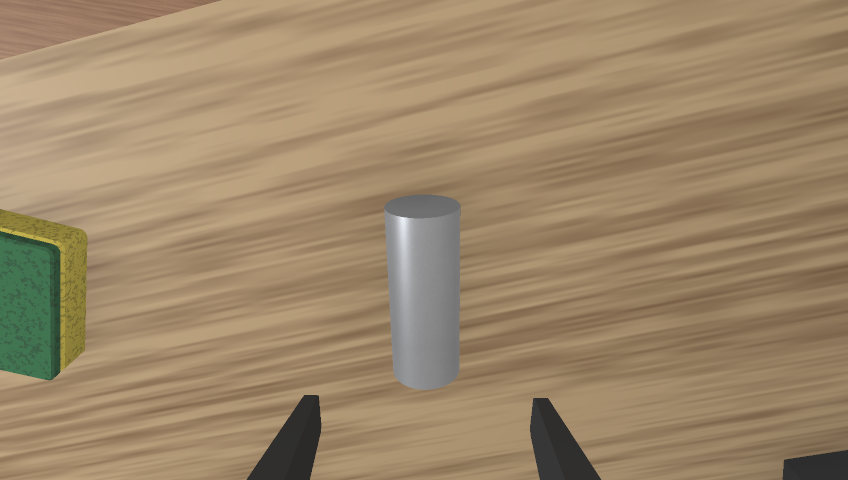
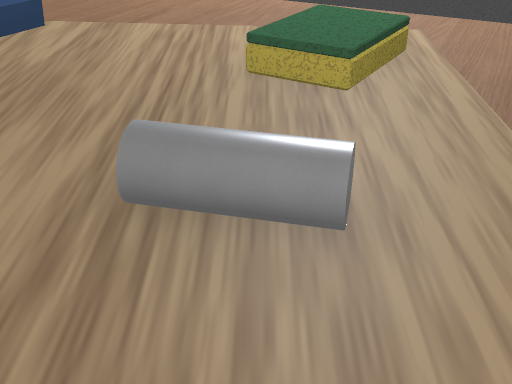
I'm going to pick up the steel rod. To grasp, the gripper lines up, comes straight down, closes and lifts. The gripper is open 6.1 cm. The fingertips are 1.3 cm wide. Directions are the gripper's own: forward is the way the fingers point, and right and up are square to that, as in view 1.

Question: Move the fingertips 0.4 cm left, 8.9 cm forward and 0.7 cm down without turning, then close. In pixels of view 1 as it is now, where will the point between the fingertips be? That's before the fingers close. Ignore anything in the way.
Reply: (417, 289)

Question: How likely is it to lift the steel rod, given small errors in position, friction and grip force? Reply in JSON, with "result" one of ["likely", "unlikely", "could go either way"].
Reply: {"result": "likely"}

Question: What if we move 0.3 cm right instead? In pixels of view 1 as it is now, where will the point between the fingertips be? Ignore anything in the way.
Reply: (437, 412)
